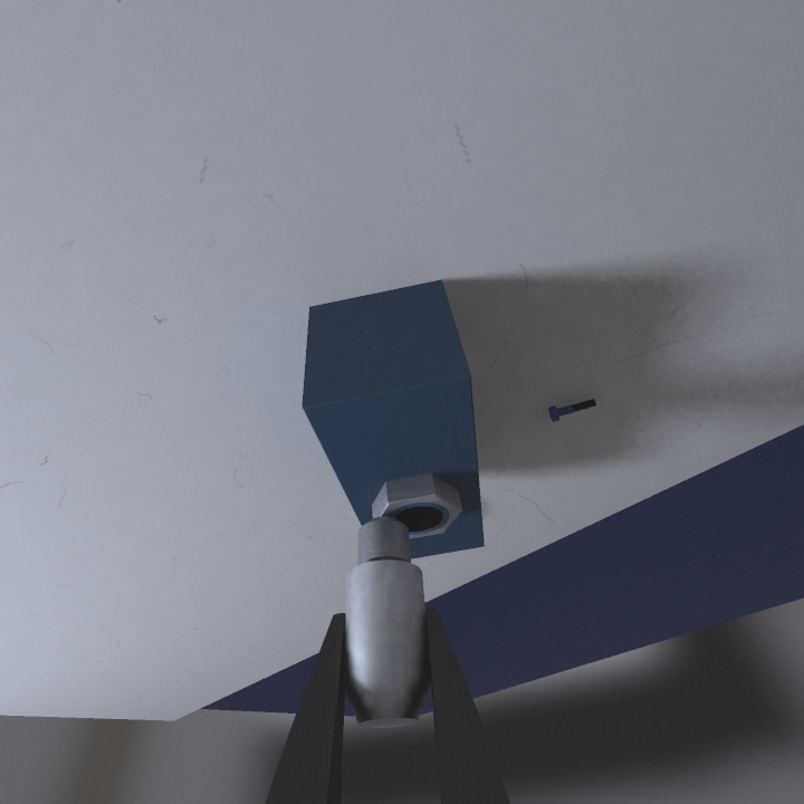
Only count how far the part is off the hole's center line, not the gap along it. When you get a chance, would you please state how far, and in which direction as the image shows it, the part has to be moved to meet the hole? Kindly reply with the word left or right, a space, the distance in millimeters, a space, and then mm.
right 9.7 mm
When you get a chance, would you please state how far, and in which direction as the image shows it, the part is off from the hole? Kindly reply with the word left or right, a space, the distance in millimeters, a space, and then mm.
left 9.7 mm
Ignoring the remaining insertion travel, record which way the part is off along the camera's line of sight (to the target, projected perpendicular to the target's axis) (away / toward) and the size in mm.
Toward, 1.9 mm
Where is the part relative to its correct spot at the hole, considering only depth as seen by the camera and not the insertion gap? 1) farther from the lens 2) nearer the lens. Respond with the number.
2
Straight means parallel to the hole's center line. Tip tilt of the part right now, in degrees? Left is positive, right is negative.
-3°
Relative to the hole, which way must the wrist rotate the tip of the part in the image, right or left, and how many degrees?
Left, 3 degrees
